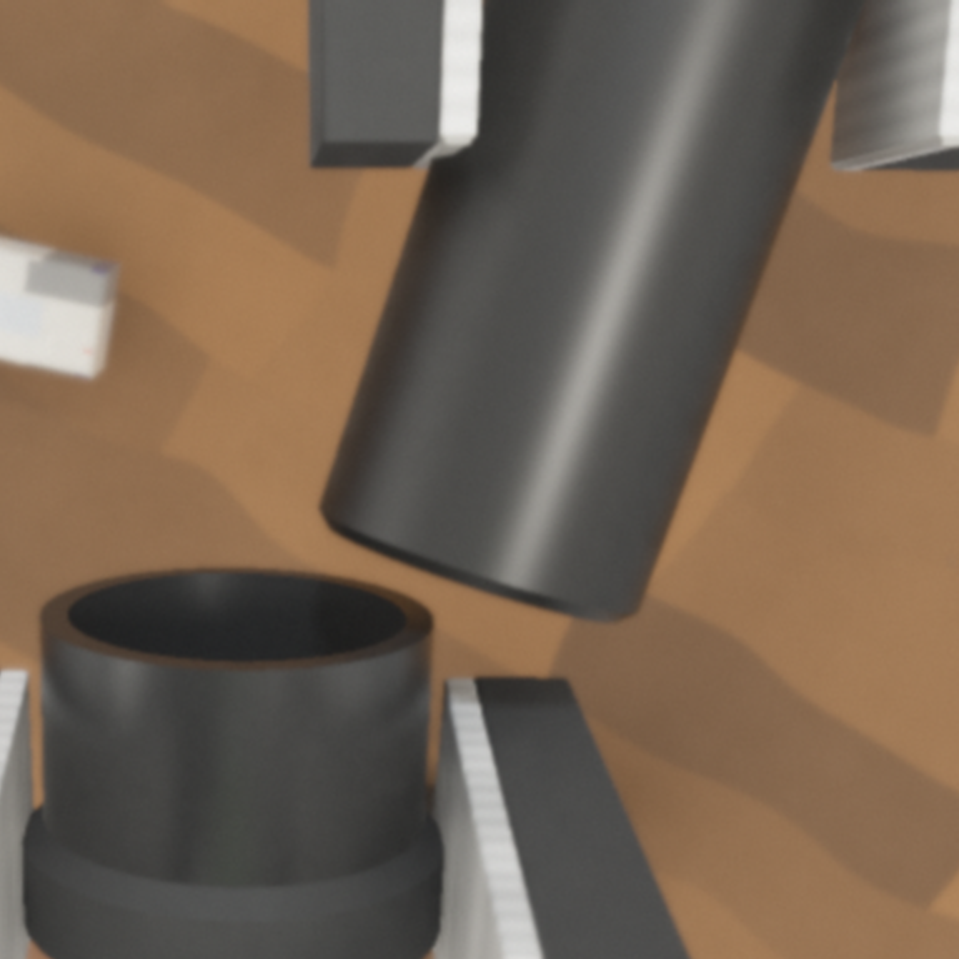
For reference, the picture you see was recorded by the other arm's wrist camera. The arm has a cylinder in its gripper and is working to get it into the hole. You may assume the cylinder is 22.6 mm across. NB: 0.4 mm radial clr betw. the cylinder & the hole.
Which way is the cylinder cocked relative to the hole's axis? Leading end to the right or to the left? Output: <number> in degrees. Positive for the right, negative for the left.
-16.1
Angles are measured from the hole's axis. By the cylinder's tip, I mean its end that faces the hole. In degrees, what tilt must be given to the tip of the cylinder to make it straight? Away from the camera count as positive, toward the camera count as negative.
+6.6°
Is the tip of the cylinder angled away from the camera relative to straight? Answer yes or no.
no
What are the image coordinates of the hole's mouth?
(236, 613)
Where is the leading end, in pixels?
(471, 572)
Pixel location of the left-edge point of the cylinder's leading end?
(327, 526)
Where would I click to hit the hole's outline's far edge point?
(247, 573)
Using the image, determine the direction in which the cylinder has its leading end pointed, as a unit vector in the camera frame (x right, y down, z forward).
[-0.29, 0.93, 0.21]
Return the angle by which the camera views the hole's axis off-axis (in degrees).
75.0 deg
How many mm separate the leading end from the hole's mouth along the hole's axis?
3.2 mm
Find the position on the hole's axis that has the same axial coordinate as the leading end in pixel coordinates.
(236, 568)
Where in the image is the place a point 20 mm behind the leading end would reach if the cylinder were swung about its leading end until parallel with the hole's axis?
(488, 270)
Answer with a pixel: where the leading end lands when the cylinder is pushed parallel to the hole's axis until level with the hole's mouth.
(469, 617)
